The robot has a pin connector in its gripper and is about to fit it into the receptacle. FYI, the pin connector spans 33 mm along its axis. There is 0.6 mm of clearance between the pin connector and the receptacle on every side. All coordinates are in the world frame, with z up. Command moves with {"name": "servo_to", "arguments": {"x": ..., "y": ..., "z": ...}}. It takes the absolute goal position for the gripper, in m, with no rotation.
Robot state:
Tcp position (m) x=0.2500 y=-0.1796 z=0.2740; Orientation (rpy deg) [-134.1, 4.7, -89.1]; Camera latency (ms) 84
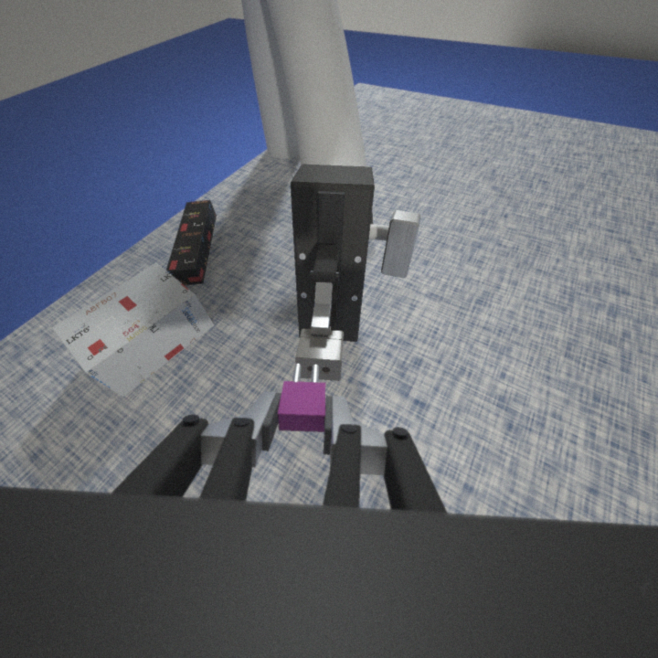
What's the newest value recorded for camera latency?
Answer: 84 ms
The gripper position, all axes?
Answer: x=0.2500 y=-0.1796 z=0.2740
